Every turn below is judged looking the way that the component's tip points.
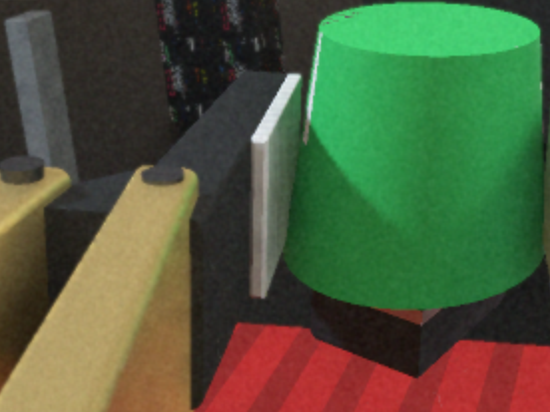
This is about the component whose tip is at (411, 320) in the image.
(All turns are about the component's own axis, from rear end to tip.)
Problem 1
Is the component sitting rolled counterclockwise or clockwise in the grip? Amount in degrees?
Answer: 28° clockwise
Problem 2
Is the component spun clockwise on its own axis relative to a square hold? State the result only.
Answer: yes
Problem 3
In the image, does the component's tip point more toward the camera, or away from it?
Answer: away
